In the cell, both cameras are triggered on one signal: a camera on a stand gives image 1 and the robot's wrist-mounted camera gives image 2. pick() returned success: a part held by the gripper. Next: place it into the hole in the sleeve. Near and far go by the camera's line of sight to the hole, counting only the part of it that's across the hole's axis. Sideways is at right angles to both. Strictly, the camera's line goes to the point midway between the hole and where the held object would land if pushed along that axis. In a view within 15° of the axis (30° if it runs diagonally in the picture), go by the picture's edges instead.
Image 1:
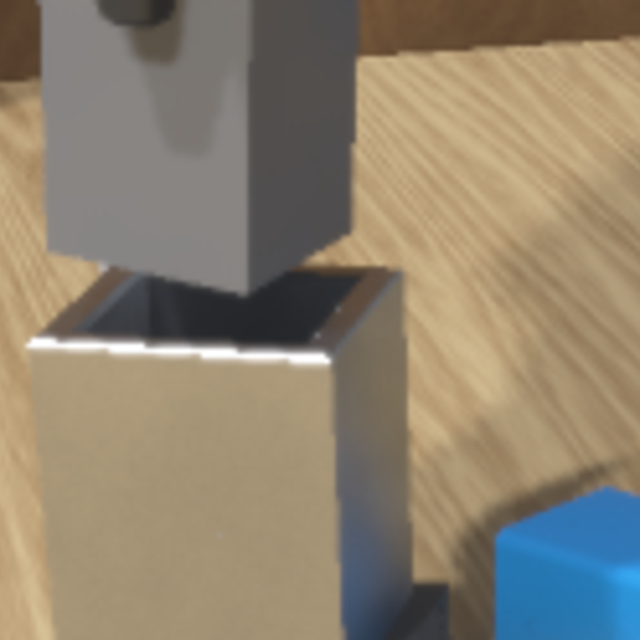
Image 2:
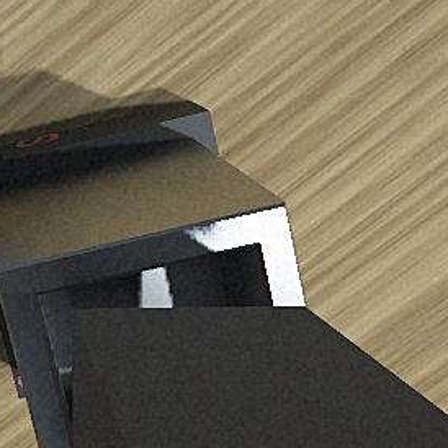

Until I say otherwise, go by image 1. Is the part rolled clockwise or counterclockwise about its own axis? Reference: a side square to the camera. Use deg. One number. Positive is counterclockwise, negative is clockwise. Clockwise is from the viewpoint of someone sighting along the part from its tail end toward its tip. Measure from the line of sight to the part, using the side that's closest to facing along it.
-29

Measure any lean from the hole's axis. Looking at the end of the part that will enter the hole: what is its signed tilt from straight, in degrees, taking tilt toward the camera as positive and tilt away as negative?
-3°

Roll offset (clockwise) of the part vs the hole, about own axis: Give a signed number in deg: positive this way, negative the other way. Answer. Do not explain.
13

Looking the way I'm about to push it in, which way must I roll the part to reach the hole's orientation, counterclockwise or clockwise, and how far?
Counterclockwise, 13°.

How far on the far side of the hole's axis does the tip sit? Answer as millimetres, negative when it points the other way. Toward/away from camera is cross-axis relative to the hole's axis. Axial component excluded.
0.6

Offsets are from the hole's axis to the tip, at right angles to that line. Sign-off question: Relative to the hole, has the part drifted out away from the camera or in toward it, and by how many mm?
Out away from the camera, 0.6 mm

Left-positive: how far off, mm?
1.9 mm

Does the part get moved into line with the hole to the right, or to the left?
right
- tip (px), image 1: [201, 242]
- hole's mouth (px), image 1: [221, 303]
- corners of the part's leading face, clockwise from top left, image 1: [46, 251], [159, 193], [352, 233], [246, 295]
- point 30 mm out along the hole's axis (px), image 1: [206, 45]
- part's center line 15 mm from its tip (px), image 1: [201, 115]
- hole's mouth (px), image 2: [169, 373]
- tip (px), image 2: [187, 418]
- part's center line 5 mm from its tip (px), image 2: [199, 438]
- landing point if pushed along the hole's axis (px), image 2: [172, 387]
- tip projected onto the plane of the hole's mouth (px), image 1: [205, 302]

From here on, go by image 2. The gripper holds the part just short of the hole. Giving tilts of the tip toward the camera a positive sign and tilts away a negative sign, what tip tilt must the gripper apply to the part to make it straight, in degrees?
+4°

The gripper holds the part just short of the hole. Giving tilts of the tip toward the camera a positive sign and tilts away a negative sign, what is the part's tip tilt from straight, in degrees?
-4°
